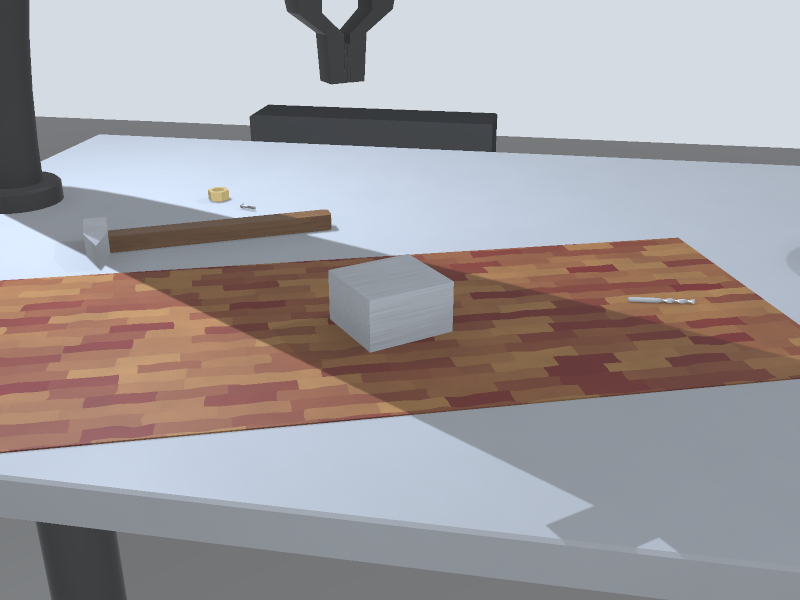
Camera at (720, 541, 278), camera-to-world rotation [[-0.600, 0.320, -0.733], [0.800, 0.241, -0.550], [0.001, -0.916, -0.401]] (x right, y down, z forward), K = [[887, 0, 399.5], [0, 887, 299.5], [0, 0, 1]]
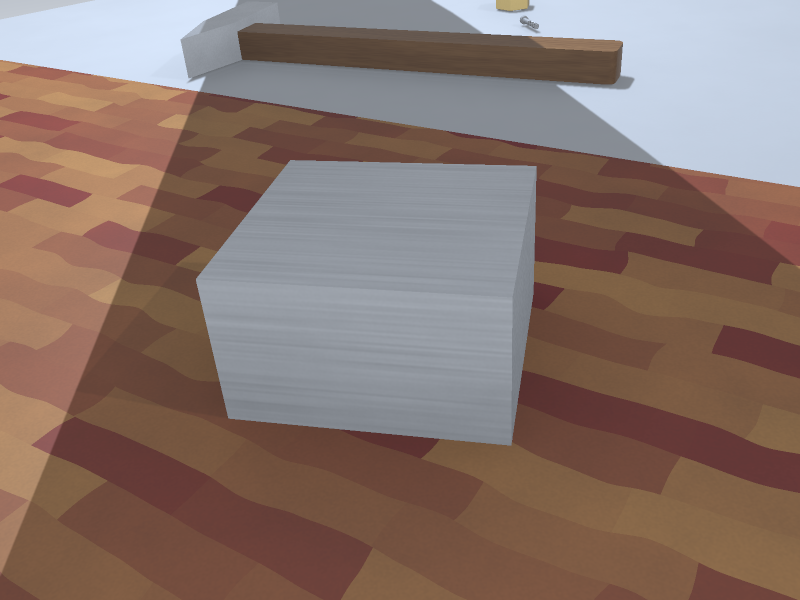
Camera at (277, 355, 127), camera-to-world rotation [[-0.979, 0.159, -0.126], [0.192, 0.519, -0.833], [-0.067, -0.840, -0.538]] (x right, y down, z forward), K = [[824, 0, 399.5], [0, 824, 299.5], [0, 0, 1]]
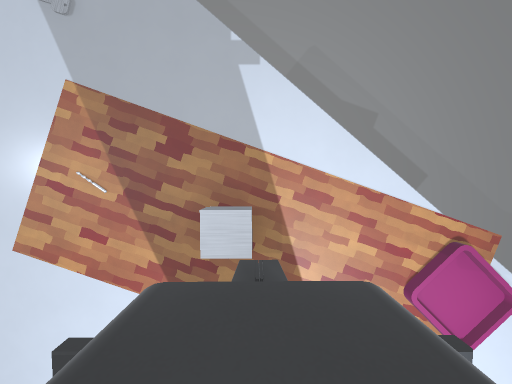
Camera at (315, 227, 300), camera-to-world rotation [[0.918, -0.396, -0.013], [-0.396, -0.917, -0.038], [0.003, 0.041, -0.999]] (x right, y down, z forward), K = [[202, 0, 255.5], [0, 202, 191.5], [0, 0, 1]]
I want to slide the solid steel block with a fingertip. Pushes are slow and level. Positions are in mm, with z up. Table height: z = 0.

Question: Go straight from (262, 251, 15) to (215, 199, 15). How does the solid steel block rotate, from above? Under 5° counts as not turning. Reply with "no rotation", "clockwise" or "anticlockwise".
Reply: anticlockwise
